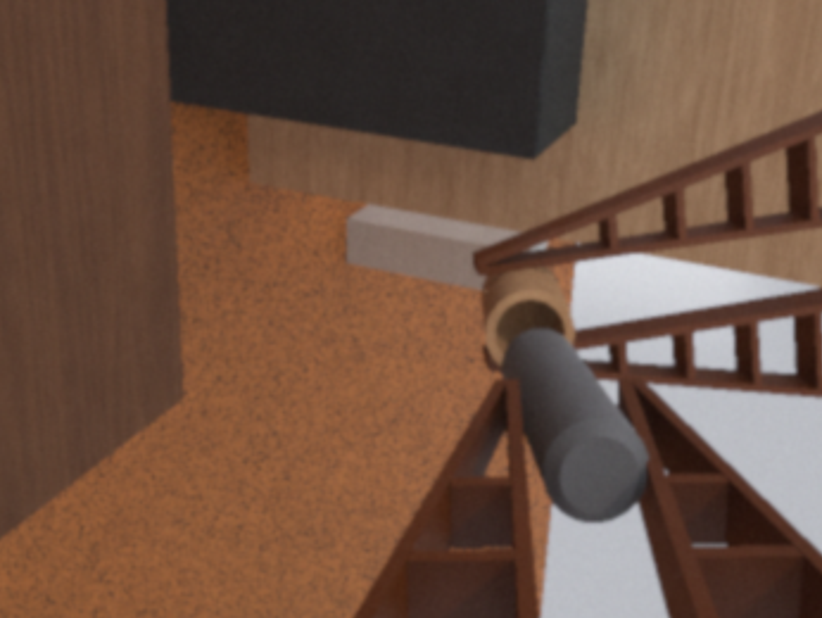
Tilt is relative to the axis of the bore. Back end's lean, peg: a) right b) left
a

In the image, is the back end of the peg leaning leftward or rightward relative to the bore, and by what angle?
Rightward, 4°

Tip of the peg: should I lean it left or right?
Right.

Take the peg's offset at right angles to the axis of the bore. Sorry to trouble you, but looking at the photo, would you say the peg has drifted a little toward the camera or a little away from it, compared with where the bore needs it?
toward

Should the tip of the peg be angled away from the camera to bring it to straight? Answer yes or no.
no

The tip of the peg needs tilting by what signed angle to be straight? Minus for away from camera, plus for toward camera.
+5°

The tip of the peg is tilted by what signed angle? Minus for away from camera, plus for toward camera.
-5°
